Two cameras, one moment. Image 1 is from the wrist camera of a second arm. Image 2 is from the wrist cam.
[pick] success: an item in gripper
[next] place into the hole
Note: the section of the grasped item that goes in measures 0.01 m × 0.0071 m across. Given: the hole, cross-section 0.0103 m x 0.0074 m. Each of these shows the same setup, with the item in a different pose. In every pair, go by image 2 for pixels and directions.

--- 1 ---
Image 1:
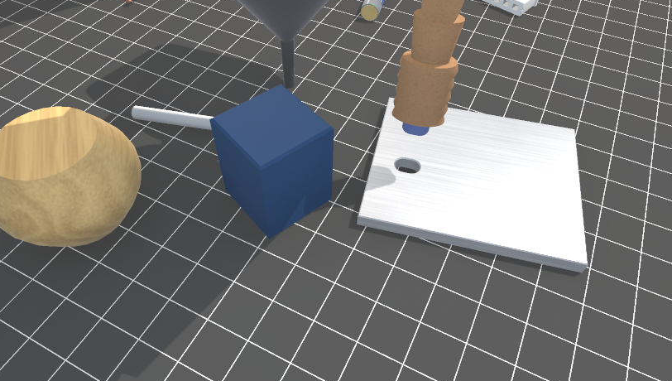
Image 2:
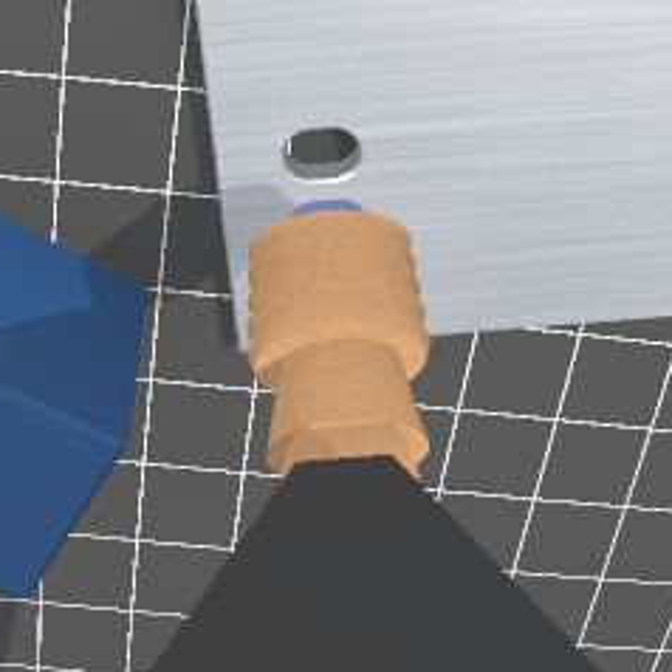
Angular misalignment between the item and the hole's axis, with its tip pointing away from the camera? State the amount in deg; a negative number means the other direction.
0
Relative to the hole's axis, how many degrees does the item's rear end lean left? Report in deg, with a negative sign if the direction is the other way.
0
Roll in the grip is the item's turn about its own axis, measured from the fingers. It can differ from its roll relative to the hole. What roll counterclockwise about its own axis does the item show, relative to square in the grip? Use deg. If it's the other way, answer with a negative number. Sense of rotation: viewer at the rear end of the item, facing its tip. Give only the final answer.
0
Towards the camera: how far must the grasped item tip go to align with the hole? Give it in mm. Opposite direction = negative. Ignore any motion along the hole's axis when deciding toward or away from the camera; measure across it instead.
0.0
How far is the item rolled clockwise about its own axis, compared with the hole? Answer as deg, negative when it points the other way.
0

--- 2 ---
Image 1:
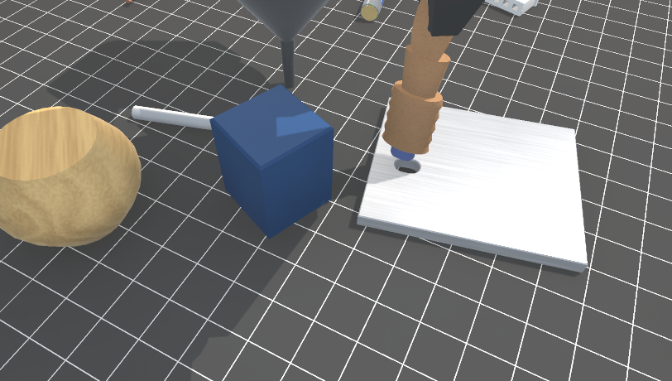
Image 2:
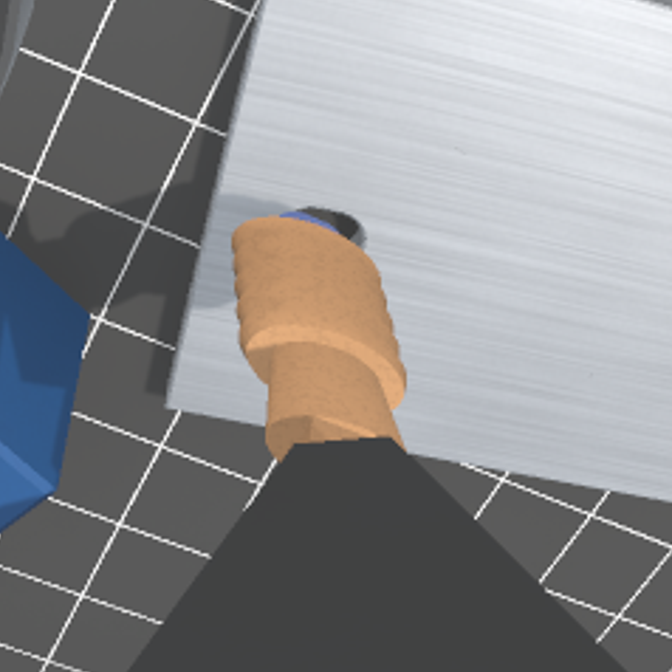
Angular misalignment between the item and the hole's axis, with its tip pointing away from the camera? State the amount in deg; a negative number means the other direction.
+2
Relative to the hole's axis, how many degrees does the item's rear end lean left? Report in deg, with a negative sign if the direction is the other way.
-3
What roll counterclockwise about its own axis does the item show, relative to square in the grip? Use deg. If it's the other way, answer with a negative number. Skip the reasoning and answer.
-32
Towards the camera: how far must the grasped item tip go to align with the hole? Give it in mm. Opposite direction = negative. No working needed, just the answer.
-2.2
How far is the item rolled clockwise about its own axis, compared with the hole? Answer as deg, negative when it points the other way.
+13

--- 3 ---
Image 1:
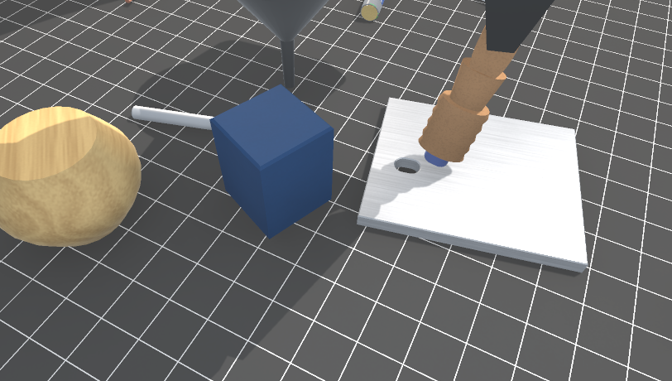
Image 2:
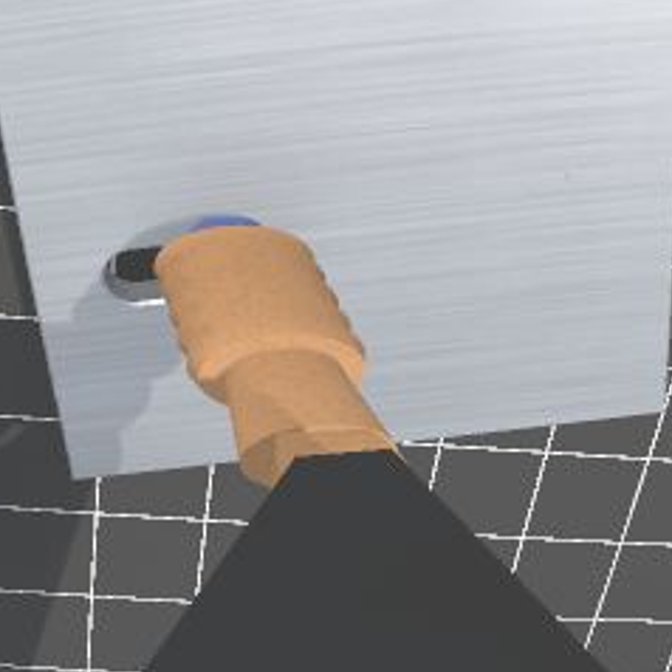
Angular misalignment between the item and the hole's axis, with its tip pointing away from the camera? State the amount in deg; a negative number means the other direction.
+1
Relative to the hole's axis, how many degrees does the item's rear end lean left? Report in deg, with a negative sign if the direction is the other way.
-9
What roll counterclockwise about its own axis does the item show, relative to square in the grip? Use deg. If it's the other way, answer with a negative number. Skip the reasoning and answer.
-11
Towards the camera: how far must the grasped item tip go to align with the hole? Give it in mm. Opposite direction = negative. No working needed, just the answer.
-5.8
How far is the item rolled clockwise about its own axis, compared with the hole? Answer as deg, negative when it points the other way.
+11

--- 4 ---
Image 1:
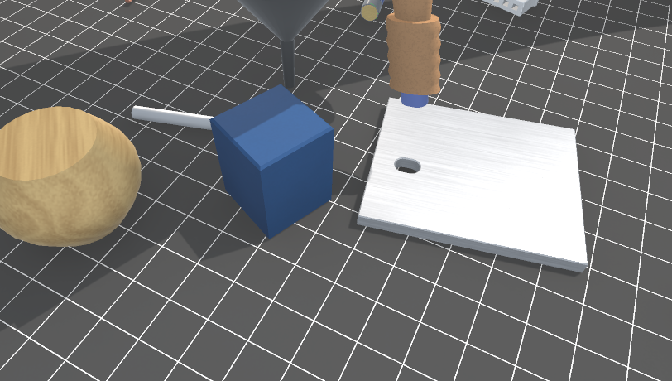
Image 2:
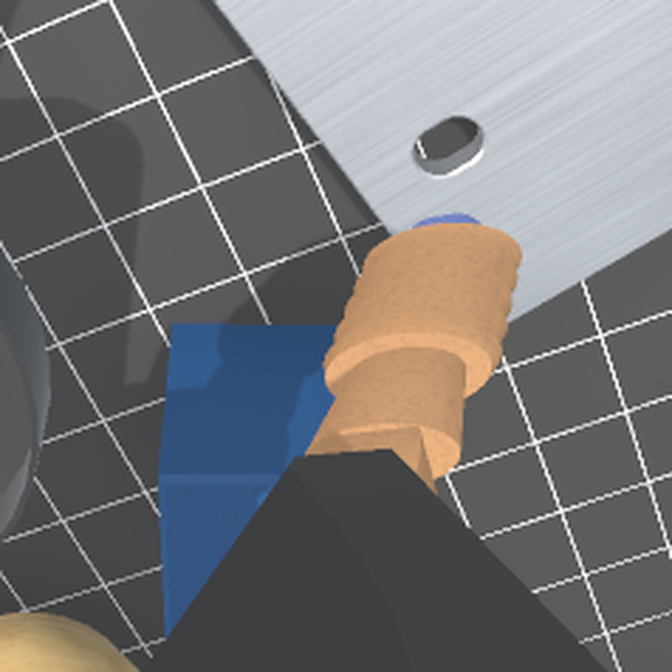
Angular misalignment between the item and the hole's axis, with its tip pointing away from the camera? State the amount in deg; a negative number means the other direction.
+5
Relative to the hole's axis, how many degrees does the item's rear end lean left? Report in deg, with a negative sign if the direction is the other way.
+13
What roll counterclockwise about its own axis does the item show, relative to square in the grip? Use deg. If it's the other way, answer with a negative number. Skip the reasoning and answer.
+11
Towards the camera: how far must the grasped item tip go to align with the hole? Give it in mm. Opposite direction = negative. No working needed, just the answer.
-2.2
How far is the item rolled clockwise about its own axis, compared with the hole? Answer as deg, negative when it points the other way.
+18

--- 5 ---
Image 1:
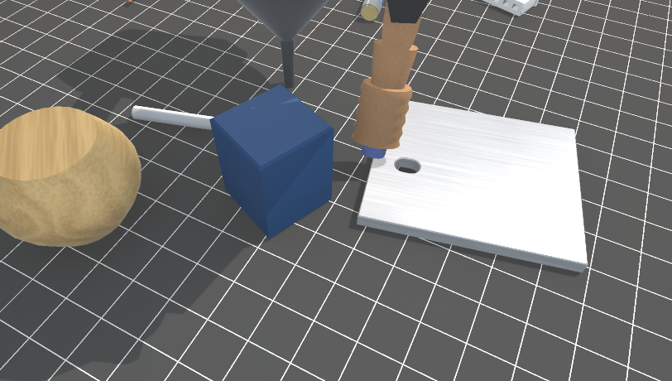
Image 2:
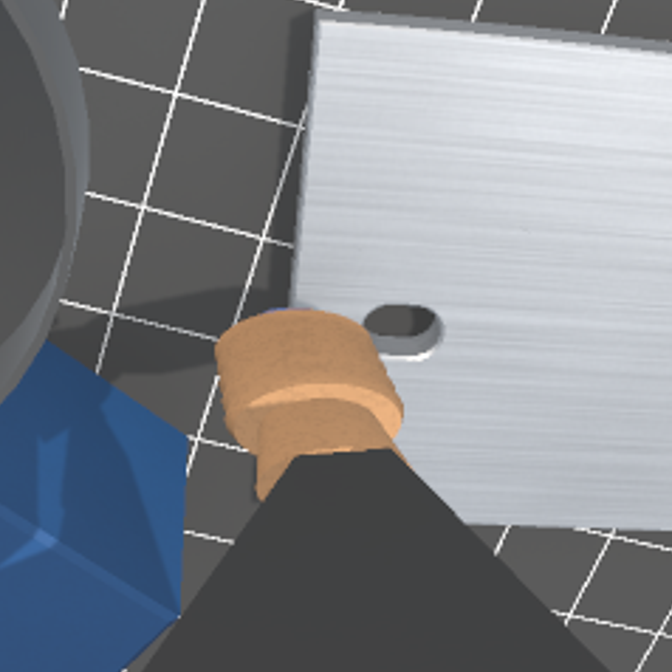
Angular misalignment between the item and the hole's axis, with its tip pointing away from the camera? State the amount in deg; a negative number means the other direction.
+10
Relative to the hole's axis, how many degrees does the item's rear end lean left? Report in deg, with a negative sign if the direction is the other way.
-5
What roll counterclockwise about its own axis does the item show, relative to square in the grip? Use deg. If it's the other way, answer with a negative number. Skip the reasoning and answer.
-6
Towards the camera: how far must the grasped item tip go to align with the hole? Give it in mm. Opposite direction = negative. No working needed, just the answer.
-3.6
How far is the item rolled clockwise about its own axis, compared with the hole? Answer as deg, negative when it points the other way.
-5

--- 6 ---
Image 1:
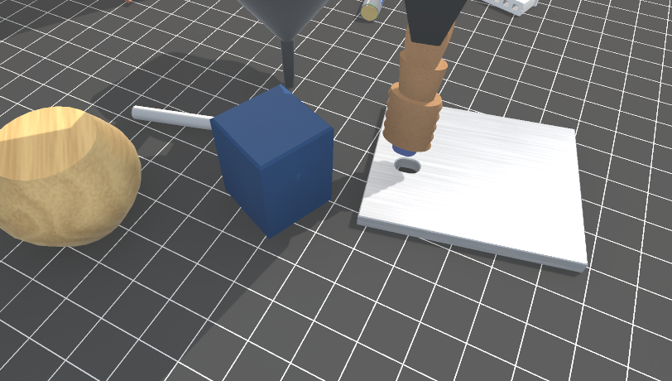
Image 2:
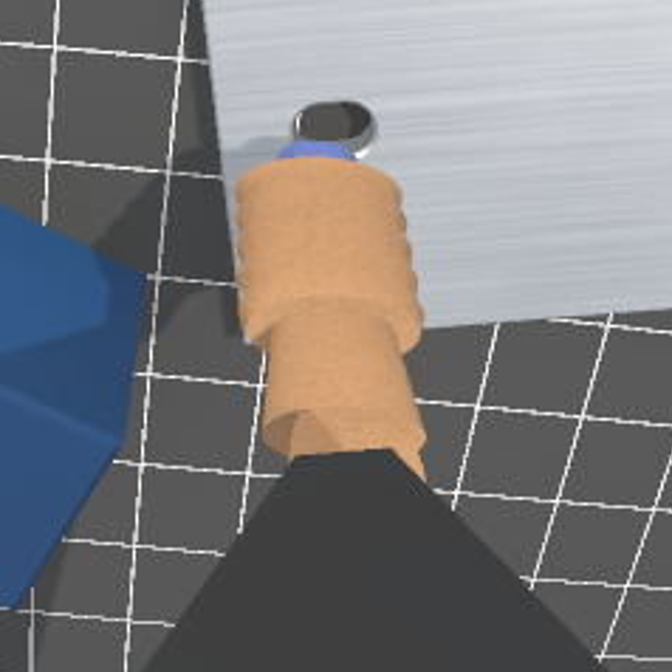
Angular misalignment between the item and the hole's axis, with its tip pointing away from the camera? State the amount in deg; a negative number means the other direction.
-8
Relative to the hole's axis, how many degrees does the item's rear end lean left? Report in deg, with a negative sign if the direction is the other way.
-1
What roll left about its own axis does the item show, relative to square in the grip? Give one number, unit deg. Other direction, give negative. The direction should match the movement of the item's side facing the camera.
-10
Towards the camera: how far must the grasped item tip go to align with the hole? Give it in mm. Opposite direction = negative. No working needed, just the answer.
+0.1
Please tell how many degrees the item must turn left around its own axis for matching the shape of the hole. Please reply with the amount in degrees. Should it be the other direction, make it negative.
+11
